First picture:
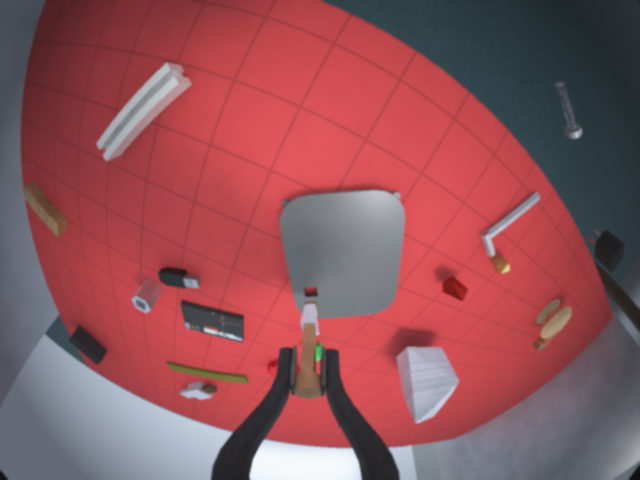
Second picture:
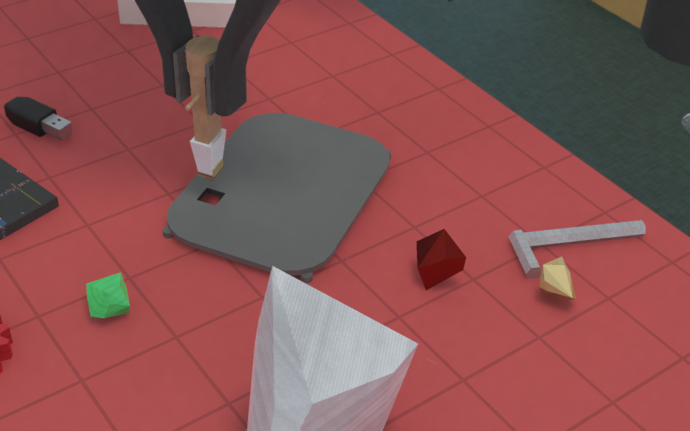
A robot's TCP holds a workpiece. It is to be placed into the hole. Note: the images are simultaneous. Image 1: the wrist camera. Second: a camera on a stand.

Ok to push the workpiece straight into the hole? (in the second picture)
Yes. It's lined up and straight, so guide it straight in.
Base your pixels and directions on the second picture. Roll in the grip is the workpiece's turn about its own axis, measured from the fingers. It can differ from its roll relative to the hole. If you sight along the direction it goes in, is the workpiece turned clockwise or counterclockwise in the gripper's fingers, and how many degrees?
Counterclockwise, 8 degrees
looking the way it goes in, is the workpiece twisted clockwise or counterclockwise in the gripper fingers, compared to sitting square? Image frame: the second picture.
counterclockwise
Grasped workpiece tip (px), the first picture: [310, 302]
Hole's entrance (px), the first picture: [310, 292]
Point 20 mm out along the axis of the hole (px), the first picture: [310, 312]
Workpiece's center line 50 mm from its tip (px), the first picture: [308, 367]
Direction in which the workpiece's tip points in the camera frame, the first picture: [0.00, -0.50, 0.87]
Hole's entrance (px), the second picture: [211, 196]
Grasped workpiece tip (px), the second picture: [210, 177]
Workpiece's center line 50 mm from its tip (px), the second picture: [205, 80]
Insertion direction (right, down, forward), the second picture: [-0.04, 0.76, 0.65]
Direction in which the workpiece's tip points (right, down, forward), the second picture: [-0.04, 0.76, 0.65]
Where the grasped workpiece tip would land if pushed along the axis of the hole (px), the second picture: [211, 196]
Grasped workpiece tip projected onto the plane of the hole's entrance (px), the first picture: [311, 292]
